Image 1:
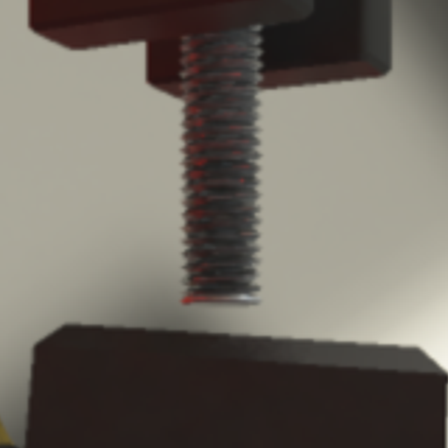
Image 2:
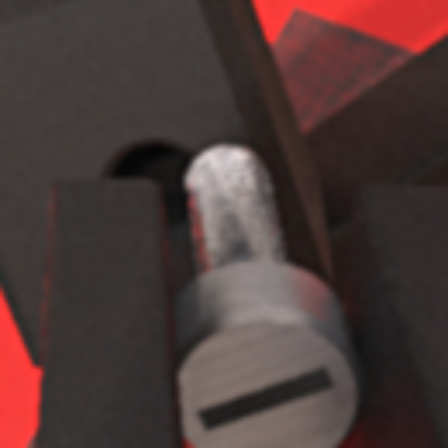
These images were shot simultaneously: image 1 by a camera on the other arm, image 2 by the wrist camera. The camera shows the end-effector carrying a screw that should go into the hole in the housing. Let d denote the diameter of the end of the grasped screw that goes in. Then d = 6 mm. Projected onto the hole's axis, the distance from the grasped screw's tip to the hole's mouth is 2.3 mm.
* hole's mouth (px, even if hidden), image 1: [219, 343]
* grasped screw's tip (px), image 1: [221, 304]
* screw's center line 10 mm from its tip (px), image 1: [221, 167]
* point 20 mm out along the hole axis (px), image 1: [236, 90]
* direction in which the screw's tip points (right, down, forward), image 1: [-0.01, 1.00, -0.07]
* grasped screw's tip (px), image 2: [227, 181]
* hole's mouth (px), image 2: [156, 191]
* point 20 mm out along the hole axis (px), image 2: [140, 325]
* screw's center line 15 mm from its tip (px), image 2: [245, 287]
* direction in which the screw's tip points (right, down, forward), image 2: [0.05, -0.34, 0.94]
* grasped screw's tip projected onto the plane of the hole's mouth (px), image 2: [228, 168]
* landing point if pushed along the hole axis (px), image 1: [219, 336]
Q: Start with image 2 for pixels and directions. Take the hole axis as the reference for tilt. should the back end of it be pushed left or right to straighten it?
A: left
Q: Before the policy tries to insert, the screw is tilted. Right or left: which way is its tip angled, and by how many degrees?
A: Left, 5 degrees
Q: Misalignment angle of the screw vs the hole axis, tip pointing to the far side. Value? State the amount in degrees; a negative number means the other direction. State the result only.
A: -2
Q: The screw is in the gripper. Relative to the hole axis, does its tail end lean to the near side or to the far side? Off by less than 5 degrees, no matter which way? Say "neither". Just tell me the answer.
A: neither
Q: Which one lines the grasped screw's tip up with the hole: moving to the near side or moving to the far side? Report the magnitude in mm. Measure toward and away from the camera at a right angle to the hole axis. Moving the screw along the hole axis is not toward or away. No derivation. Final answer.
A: 2 mm to the far side
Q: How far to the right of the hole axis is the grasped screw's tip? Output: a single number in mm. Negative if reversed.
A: 5
